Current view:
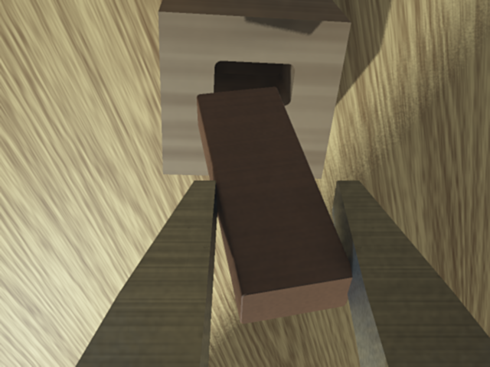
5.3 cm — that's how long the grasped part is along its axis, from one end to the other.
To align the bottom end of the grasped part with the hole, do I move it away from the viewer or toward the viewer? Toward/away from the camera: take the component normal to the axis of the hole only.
Away
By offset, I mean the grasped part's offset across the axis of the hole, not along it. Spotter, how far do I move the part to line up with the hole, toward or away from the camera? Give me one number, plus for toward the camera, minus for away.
-1.0 mm
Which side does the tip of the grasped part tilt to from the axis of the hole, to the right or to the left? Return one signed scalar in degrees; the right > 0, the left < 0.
-7
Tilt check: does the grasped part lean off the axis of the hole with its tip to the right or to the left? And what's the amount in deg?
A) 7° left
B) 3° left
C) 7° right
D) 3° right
A
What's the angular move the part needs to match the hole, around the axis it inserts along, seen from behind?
4 degrees clockwise
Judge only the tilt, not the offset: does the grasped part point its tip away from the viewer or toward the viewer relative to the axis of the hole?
Toward
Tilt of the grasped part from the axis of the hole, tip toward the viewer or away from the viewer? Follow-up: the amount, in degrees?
Toward, 14°
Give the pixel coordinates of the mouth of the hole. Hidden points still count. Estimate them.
(253, 83)
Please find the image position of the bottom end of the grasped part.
(237, 107)
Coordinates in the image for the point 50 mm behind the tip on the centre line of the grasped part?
(293, 287)
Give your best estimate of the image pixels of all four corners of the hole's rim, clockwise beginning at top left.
(214, 60), (295, 64), (290, 106), (213, 102)
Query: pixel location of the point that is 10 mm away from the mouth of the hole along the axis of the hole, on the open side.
(256, 99)
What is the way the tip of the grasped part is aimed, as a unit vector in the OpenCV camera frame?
[-0.20, -0.72, 0.66]
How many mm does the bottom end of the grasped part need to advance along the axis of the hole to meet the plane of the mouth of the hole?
14.7 mm
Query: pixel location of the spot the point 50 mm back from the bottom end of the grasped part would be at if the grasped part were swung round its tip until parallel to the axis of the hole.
(250, 246)
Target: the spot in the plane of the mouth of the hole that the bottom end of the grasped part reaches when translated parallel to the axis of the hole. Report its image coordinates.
(234, 83)
